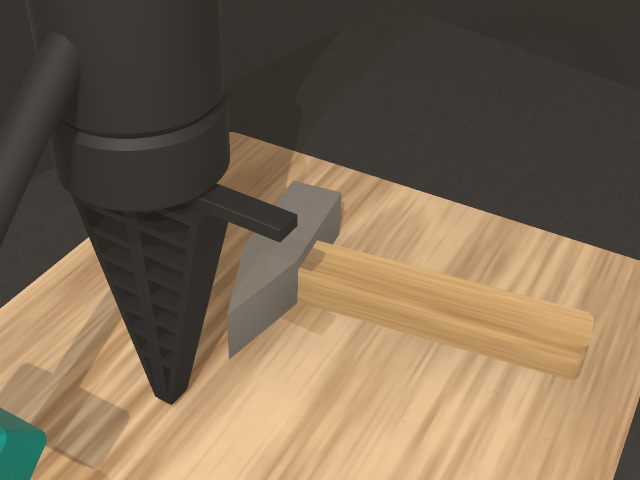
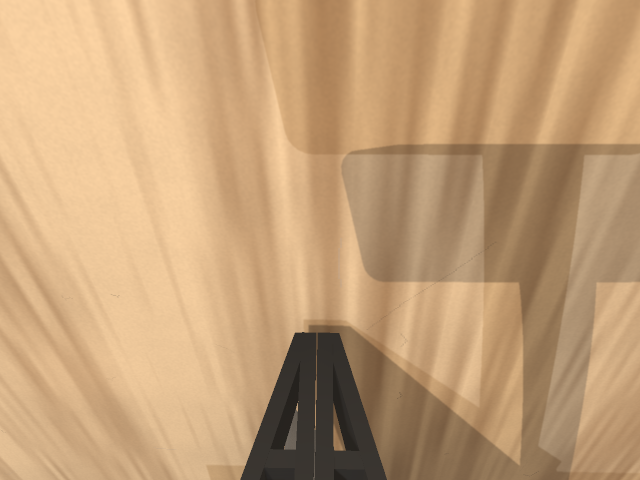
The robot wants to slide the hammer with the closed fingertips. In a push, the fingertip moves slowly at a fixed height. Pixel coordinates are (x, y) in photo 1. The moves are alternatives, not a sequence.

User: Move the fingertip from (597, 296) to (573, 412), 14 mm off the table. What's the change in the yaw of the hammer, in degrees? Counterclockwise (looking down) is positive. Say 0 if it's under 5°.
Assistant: -20

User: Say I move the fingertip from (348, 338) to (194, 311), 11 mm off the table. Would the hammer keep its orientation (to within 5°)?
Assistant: No

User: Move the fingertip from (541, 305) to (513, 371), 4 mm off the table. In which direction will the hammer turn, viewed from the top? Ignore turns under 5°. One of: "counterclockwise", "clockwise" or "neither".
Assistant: clockwise
